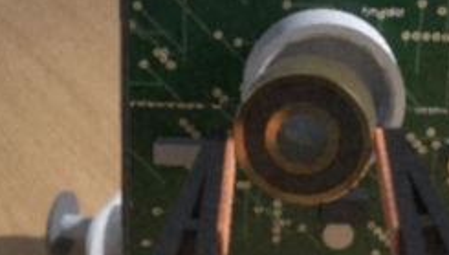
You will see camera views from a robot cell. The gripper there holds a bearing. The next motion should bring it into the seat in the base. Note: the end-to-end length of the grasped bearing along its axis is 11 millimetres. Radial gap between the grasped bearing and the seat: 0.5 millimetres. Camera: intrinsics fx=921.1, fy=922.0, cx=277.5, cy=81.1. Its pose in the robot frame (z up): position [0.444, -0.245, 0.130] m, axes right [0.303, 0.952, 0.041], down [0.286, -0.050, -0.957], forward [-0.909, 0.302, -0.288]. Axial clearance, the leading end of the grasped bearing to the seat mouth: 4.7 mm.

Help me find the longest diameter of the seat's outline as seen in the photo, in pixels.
136 px
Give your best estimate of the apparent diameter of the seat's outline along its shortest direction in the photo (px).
128 px
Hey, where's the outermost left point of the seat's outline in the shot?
(256, 111)
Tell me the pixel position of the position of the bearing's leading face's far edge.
(317, 180)
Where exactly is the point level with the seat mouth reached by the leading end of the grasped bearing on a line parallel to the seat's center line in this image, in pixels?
(308, 111)
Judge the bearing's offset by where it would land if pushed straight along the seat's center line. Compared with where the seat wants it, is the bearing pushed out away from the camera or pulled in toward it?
Pushed out
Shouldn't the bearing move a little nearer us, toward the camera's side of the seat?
Yes
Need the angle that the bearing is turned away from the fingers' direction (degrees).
12°
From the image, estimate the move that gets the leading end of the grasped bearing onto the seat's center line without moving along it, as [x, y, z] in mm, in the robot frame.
[0.8, 2.6, 1.7]
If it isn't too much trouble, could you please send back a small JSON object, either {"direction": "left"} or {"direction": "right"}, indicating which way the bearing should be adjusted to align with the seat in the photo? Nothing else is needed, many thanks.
{"direction": "right"}
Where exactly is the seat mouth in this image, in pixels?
(323, 102)
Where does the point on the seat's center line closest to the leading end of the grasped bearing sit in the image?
(324, 110)
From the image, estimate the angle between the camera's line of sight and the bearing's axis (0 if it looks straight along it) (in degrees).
20°
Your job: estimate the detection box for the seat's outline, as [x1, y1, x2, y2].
[256, 37, 391, 165]
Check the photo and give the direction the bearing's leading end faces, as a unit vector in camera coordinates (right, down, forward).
[0.14, -0.29, 0.95]
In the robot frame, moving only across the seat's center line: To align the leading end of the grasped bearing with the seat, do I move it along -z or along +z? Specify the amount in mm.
+z, 1.7 mm
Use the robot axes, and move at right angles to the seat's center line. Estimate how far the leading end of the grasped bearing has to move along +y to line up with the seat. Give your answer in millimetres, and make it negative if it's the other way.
+2.6
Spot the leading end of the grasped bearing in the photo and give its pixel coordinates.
(309, 119)
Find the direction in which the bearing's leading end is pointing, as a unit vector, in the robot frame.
[-0.90, 0.44, 0.01]
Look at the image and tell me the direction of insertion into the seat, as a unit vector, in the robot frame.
[-0.95, 0.30, 0.00]
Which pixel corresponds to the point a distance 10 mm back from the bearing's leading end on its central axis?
(302, 138)
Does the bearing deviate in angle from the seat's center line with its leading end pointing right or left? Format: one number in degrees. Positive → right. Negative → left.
+8
